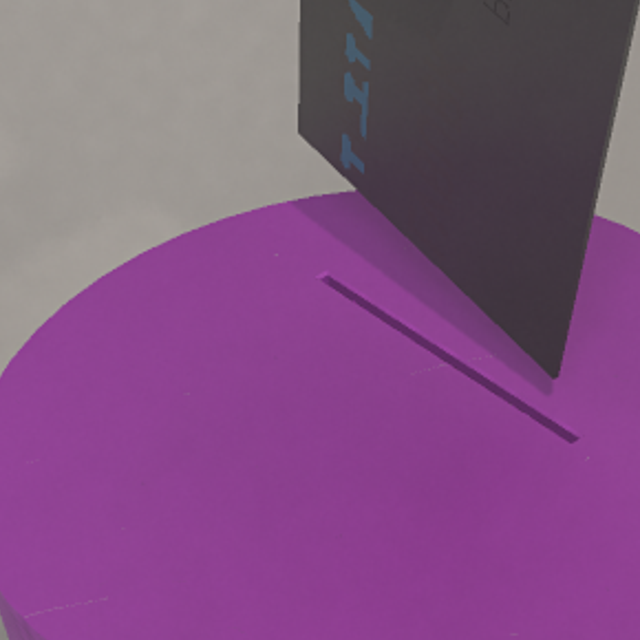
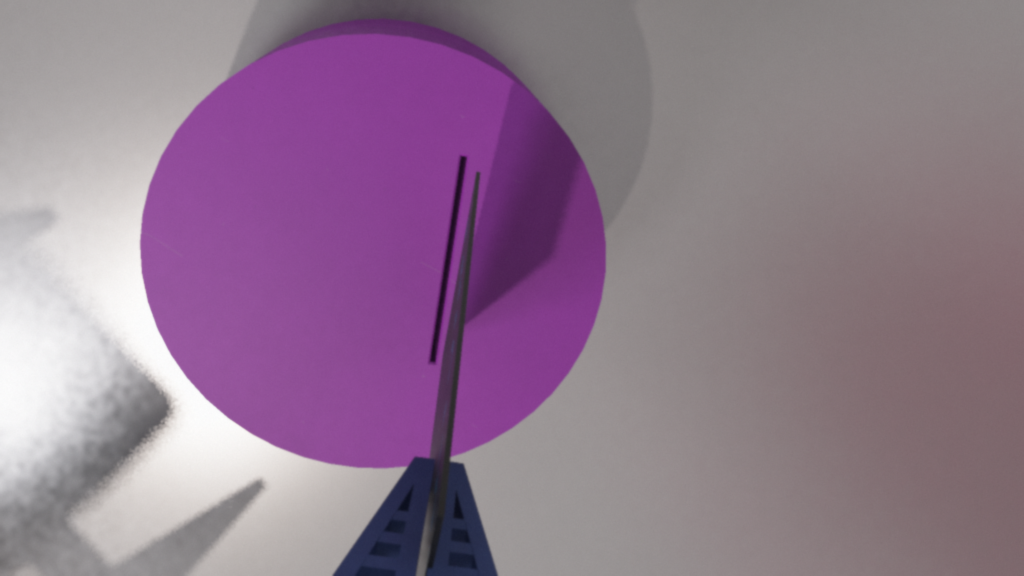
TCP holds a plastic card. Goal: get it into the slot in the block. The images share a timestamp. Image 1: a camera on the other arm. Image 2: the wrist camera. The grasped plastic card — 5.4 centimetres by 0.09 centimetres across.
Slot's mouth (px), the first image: (443, 352)
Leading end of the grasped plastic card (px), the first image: (425, 252)
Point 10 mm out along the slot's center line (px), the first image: (437, 296)
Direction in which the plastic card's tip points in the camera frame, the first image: [-0.14, 0.46, 0.88]
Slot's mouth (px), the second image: (447, 264)
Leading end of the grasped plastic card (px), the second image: (460, 271)
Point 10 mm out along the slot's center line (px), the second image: (449, 278)
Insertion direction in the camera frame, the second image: [-0.11, -0.36, 0.92]
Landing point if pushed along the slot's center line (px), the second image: (457, 250)
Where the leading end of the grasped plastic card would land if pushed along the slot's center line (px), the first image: (434, 335)
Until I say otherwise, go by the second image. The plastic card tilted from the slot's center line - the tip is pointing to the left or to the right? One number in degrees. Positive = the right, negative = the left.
9
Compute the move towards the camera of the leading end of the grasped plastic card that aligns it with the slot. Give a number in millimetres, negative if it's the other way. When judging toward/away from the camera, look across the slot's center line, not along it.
-3.3
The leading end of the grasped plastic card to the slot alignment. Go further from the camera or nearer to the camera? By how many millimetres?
3.3 mm further
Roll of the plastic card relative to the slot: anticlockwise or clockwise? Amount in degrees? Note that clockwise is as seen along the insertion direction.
0 deg
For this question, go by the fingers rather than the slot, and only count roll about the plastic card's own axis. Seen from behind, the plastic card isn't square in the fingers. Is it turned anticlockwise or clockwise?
clockwise
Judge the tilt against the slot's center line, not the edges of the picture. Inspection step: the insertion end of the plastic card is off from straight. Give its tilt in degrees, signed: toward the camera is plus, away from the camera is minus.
17°
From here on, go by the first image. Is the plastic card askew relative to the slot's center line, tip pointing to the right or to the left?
Left
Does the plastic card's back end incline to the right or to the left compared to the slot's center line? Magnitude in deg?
8 deg right
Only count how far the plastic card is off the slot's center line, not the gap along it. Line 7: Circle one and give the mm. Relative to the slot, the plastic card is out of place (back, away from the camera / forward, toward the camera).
Back, away from the camera, 4.1 mm
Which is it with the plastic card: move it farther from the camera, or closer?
Move it closer to the camera, 4.1 mm.
